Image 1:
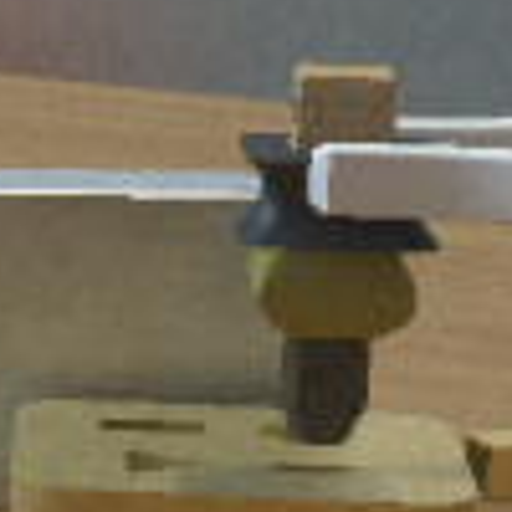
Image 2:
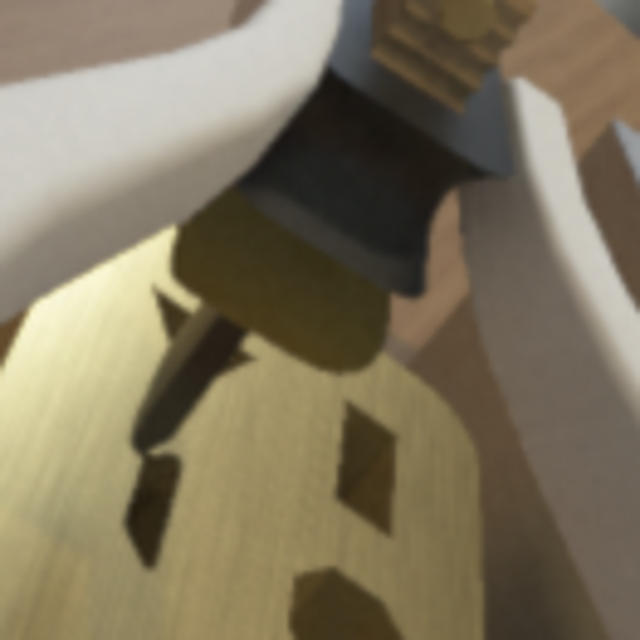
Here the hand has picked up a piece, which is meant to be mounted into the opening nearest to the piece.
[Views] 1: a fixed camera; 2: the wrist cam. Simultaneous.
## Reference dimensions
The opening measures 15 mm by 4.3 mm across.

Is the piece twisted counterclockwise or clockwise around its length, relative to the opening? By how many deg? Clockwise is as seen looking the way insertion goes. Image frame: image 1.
Counterclockwise, 2°
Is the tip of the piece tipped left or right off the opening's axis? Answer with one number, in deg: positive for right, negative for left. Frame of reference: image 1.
0
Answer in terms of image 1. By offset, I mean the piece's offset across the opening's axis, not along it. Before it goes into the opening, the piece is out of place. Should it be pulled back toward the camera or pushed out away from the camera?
Pushed out
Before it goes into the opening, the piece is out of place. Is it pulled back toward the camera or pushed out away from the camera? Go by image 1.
Pulled back
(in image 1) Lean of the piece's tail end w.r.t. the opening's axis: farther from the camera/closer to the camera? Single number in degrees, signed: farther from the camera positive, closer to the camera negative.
-3
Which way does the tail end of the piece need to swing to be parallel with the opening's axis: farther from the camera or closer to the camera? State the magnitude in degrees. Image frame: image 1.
Farther, 3°
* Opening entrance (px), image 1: [317, 469]
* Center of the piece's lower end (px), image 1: [321, 444]
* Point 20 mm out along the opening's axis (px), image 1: [325, 340]
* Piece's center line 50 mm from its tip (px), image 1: [343, 115]
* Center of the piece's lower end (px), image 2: [139, 428]
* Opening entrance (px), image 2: [151, 501]
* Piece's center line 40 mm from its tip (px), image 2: [382, 93]
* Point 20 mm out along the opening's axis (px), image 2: [279, 345]
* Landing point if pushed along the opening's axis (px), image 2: [106, 469]
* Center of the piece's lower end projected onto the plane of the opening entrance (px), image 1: [319, 477]
